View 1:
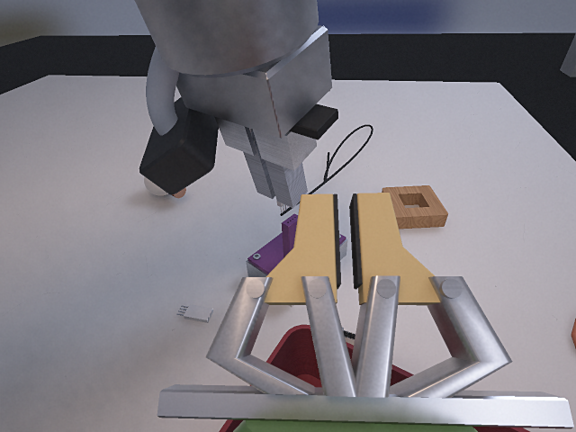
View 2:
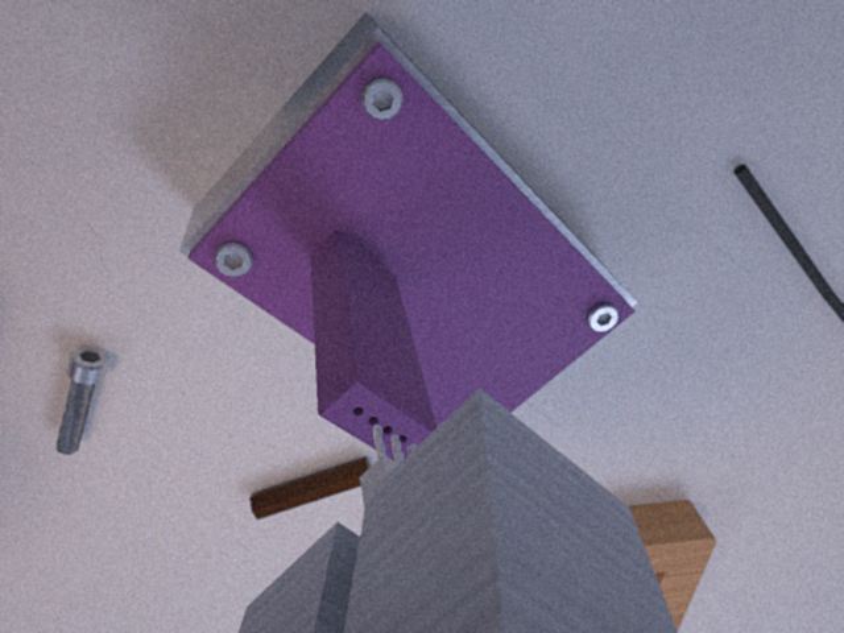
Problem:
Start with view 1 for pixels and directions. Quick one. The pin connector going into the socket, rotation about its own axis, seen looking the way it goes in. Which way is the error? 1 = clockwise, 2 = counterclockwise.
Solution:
2
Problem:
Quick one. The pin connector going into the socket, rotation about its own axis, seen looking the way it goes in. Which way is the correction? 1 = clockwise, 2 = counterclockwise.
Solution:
1
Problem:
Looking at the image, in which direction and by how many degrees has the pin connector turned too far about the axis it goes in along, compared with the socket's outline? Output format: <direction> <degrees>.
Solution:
counterclockwise 4
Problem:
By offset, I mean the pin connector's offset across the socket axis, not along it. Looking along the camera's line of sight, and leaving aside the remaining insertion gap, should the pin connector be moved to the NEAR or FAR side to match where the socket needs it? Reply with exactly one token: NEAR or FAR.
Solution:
NEAR
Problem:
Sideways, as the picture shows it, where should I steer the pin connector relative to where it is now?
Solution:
Further right
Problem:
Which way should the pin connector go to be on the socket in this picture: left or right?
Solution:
right
